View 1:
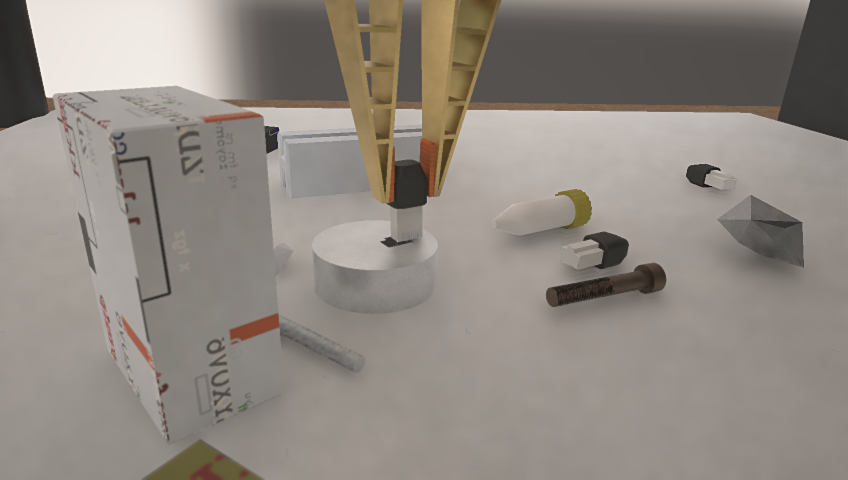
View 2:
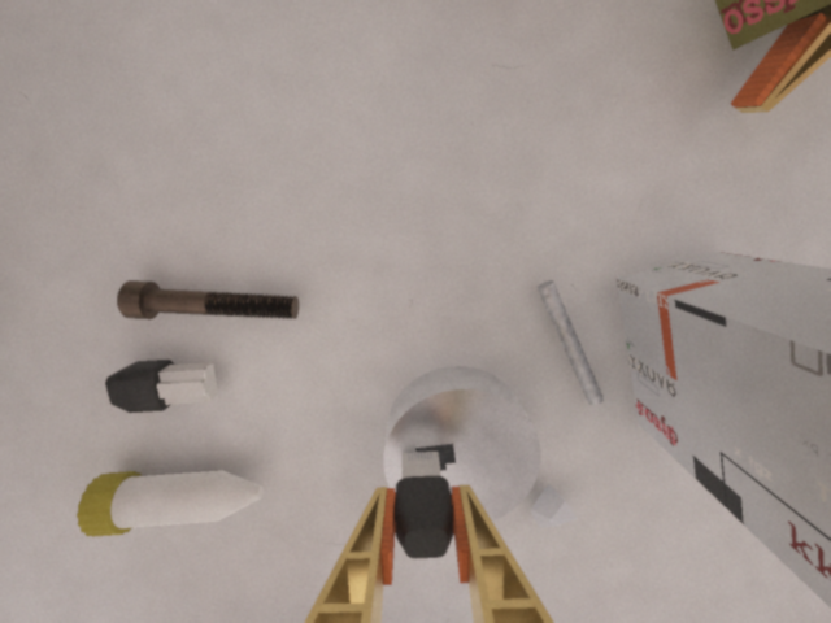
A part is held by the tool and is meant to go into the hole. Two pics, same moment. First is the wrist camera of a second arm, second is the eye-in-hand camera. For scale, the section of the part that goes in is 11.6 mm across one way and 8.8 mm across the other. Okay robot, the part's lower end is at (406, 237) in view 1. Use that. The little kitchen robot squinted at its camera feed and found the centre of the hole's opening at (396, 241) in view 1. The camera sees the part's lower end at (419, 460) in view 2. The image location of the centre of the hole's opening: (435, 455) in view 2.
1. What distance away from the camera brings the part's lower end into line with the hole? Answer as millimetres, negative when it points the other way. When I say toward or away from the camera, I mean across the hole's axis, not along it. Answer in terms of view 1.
-3
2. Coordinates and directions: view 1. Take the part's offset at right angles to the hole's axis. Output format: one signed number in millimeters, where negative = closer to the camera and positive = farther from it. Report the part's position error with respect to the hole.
3
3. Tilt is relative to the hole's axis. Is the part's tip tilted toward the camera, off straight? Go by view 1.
Yes.
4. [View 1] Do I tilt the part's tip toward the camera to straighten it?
No.
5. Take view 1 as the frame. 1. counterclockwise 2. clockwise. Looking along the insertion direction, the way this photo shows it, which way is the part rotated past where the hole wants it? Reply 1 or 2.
2
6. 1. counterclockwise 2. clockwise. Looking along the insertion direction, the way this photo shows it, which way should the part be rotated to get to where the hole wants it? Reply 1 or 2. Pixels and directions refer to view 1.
1
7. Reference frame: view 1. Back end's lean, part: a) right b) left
b
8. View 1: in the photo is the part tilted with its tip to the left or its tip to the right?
right
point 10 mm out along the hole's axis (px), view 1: (397, 219)
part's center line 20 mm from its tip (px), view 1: (405, 191)
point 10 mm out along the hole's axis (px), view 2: (438, 475)
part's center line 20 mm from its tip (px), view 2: (423, 507)
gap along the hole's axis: 0 mm
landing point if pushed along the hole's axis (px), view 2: (419, 459)
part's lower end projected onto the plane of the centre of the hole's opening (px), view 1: (406, 238)
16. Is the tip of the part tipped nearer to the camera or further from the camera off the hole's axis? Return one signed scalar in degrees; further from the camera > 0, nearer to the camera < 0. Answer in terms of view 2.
-3
